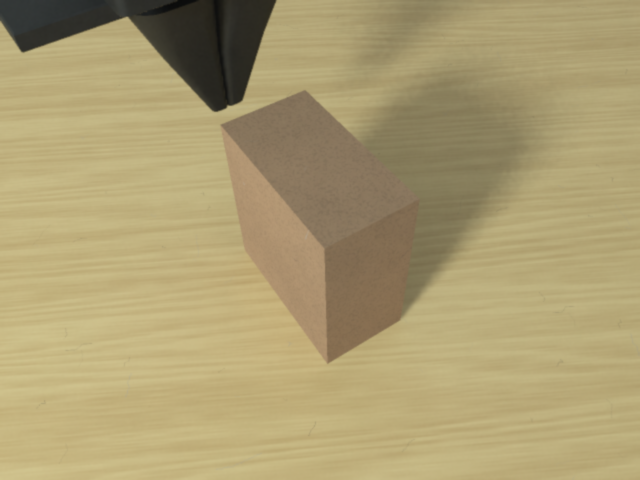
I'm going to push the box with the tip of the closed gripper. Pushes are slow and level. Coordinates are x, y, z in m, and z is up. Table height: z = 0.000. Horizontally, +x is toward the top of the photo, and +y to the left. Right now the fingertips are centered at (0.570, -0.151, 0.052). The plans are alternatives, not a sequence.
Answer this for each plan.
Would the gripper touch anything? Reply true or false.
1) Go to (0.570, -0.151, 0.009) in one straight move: false
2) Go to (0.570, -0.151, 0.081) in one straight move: false
